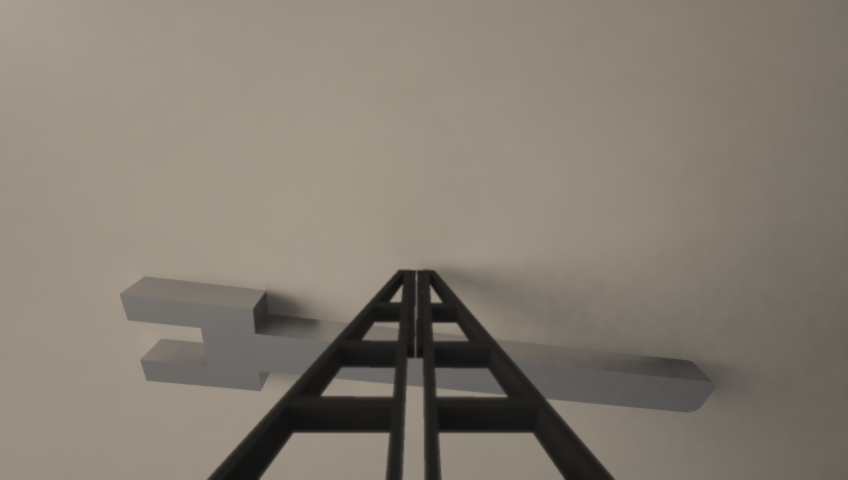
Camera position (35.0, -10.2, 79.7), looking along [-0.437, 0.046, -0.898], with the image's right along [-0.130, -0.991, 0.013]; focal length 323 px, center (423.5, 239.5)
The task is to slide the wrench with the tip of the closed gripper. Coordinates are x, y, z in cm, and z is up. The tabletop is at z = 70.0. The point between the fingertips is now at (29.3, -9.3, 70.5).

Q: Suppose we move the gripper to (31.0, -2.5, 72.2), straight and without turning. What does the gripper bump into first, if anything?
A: Nothing

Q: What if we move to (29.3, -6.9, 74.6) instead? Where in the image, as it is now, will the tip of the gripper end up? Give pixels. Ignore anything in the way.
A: (309, 386)
